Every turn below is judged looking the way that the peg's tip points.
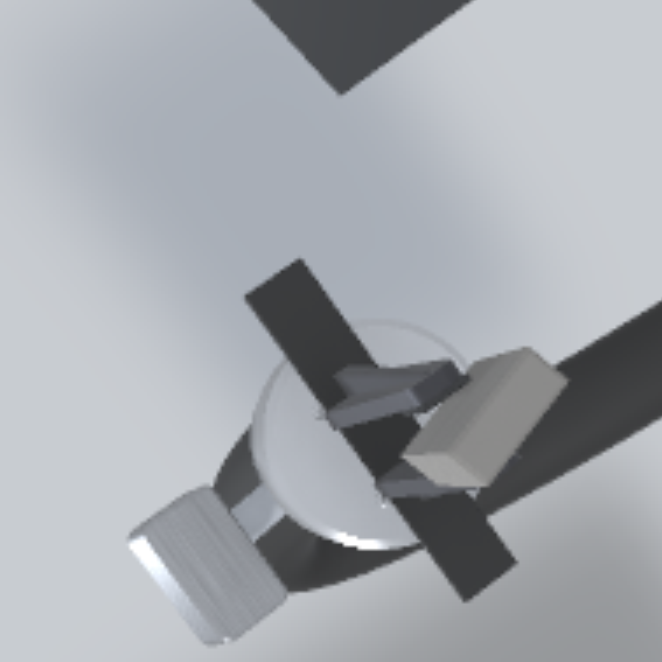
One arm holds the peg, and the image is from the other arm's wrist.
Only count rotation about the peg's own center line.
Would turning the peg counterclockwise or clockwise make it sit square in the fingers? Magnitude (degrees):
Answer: counterclockwise, 16°
